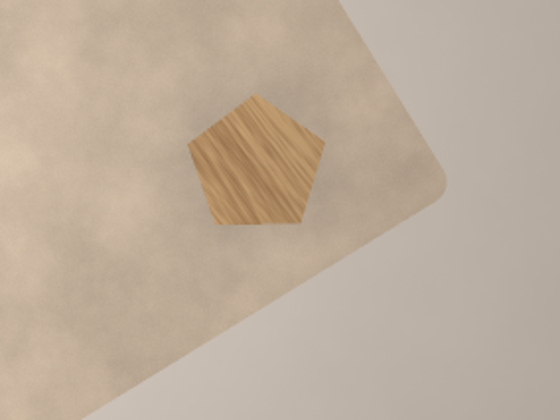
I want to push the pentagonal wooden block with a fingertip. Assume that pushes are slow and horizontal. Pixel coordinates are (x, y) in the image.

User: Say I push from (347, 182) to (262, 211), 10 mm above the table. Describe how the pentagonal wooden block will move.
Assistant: It slides, and turns clockwise by about 30° (seen from above).
